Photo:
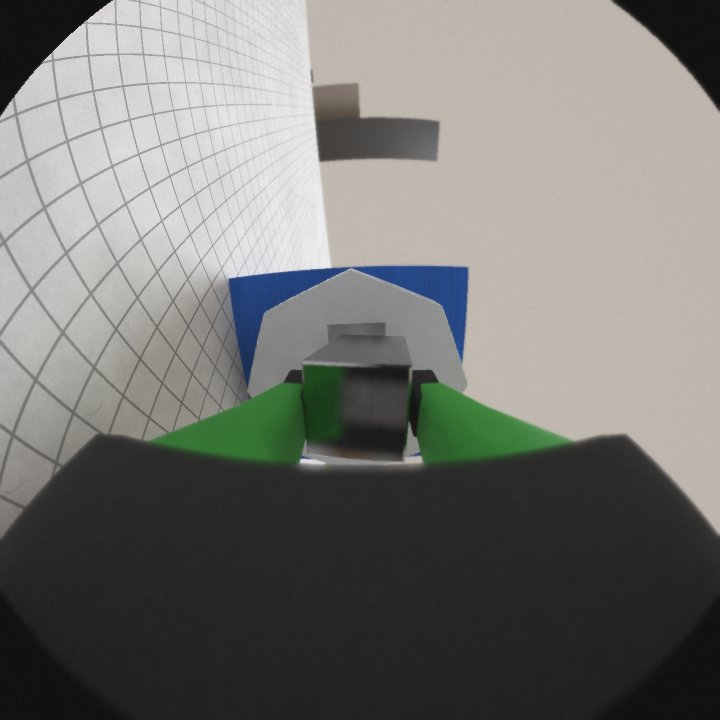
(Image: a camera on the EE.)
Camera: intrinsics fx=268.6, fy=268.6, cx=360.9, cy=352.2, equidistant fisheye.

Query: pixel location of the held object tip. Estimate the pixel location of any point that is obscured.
(372, 365)
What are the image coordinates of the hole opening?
(357, 351)
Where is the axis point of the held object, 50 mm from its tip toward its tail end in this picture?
(357, 407)
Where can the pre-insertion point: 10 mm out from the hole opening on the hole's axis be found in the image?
(357, 358)
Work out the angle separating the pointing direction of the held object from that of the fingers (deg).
12 deg
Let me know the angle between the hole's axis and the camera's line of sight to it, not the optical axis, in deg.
20 deg
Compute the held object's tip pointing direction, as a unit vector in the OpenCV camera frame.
[0.12, -0.19, 0.97]
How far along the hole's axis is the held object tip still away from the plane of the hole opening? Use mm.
15 mm
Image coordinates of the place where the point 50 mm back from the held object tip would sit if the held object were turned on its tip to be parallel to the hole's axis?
(378, 432)
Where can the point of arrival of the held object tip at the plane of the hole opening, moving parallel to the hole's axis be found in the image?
(371, 354)
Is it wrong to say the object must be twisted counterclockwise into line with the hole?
No
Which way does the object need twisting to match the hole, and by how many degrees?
Counterclockwise, 2°
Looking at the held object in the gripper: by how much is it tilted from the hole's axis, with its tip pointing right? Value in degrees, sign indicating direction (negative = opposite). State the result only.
7
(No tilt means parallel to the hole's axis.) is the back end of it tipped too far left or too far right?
left
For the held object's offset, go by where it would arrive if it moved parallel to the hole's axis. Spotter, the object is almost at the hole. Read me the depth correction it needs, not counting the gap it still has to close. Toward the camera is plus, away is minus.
+2 mm
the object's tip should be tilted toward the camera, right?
yes
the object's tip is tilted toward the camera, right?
no
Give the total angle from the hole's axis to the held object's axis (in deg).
12 deg
